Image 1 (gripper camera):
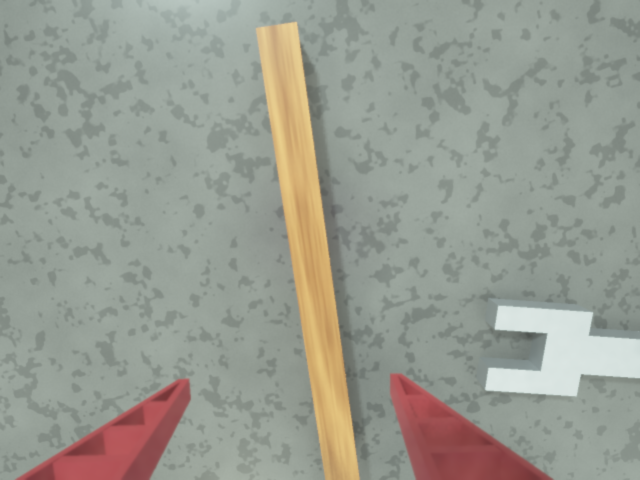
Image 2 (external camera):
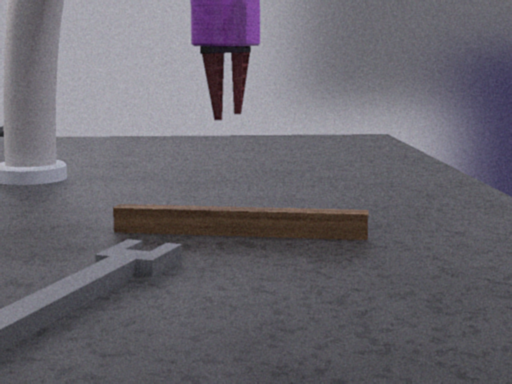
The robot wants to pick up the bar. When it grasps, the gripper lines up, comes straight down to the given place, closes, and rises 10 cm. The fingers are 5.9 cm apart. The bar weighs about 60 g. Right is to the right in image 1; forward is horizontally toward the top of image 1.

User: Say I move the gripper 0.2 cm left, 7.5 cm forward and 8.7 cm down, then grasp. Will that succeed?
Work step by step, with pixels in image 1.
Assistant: Open fingertips: (233, 146) and (357, 143)
Their height above the table: 1.9 cm
Way in: clear.
The fingers overlap it by 0.4 cm from their tips.
Width at the pads: 1.8 cm
Once gripped, the pads press on it about 5° from head-on.
Weight: about 60 g
Center of mass: (313, 270), 6.4 cm horizontally from the middle of where it's gripped
The pads can hold that.
Answer: Yes.
